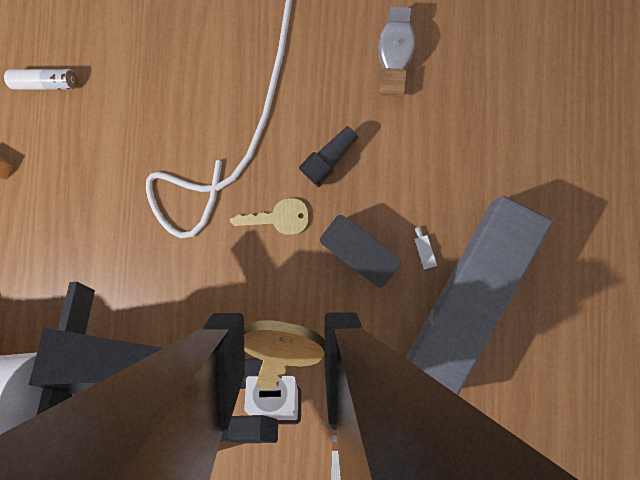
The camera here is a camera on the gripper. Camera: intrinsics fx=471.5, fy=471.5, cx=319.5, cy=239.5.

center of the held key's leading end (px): [266, 387]
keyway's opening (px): [270, 393]
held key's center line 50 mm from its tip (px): [286, 336]
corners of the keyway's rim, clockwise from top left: [259, 390], [281, 390], [280, 397], [258, 397]
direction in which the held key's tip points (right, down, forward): [-0.21, 0.55, 0.81]

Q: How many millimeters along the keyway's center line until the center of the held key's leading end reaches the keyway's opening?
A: Hard to tell when looking along the axis: probably 1 to 22 mm. A look from the side would help.
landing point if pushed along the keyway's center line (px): [270, 393]

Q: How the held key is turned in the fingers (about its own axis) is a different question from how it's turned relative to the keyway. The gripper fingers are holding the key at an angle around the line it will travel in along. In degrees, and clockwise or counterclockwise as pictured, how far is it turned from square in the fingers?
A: 9 degrees, clockwise

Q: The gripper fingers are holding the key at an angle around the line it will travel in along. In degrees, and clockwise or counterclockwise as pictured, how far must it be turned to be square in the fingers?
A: 9 degrees, counterclockwise

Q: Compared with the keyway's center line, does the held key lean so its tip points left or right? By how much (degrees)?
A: left, 12°

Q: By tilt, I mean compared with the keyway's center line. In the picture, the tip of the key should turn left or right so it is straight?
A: right

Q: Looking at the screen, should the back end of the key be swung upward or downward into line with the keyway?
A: downward

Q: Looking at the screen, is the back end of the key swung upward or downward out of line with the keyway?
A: upward

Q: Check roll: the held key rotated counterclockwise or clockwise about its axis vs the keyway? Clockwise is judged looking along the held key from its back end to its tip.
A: clockwise

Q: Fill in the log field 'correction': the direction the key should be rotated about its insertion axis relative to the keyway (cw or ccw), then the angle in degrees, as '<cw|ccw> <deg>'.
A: ccw 9

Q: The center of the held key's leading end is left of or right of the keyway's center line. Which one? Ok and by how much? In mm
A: right, 0.1 mm
